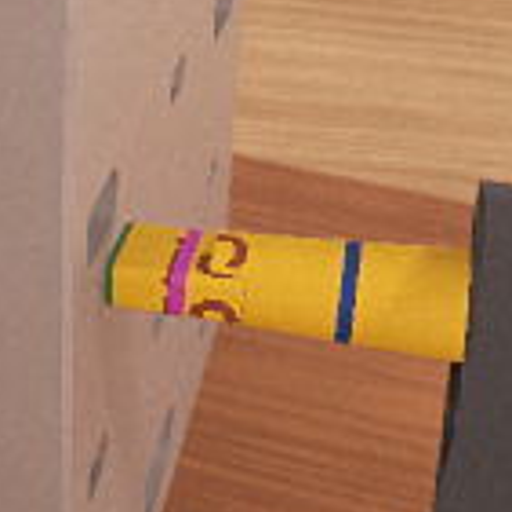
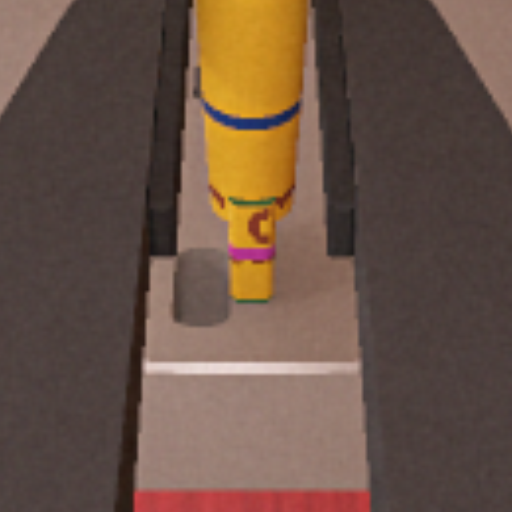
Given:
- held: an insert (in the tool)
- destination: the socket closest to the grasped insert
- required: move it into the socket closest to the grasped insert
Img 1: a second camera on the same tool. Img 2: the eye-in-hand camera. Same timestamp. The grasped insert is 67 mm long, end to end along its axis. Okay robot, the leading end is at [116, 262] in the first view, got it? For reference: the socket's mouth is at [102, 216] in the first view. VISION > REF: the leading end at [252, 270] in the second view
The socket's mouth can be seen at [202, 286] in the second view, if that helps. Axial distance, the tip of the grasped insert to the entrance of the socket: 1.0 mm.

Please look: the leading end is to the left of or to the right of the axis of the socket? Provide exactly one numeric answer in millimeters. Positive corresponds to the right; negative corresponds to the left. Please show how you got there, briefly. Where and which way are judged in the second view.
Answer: Leading end at [252, 270], socket at [202, 286]
Gap along the axis ≈ 1.0 mm
Pushed straight in, it lands at [252, 278]
Its miss has a component of 50.1 px to the right
Scale that way ≈ 10.89 px/mm
Offset = 50.1 / 10.89 = 4.6 mm
So: 4.6
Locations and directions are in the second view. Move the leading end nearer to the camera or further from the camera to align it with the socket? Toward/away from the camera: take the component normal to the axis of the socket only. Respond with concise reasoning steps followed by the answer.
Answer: The second view: leading end at [252, 270], socket at [202, 286]
The first view: leading end at [116, 262], socket at [102, 216]
Let g be the gap along the axis, d the offset away from the second view's camera, and s the offset to the right in the second view
s ≈ 4.6 mm
In the second view it looks 1.3 mm out along the axis: 0.75 g + 0.67 d - 0.02 s = 1.3
In the first view it looks 1.6 mm out along the axis: 0.98 g + 0.17 d + 0.09 s = 1.6
Solving: g = 1.1 mm, d = 0.9 mm
So: nearer
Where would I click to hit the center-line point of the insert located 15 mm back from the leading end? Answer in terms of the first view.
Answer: [293, 285]
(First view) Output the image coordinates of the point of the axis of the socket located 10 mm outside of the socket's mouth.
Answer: [223, 231]
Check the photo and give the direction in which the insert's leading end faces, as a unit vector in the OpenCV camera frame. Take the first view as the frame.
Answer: [-0.99, -0.12, 0.02]
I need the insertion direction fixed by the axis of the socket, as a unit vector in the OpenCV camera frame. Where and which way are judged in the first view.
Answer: [-0.99, -0.12, 0.02]
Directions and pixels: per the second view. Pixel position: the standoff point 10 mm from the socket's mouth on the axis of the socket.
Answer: [199, 201]
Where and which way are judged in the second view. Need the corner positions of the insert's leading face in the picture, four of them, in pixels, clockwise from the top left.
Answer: [232, 239], [272, 239], [273, 302], [230, 302]
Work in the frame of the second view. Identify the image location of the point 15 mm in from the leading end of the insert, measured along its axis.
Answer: [252, 138]
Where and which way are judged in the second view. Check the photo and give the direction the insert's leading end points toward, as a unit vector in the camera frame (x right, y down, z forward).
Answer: [0.00, 0.89, 0.46]
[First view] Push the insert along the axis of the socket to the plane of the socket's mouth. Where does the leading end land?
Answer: [104, 260]
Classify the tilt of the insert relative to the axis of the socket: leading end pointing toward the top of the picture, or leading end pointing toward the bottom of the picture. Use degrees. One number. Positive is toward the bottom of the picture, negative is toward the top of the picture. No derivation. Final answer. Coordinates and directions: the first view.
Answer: 0
